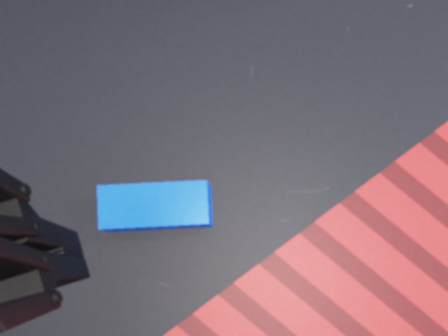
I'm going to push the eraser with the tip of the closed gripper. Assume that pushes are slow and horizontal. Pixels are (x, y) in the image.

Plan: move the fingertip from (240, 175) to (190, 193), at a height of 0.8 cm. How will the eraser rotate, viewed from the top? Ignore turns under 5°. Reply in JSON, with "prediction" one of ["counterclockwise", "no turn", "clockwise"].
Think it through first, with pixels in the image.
In the image, it goes mostly left.
The center of mass is at (156, 206).
The push's line passes through the center of mass.
Pushing left, through the center of mass, slides it with almost no turn.
Answer: {"prediction": "no turn"}
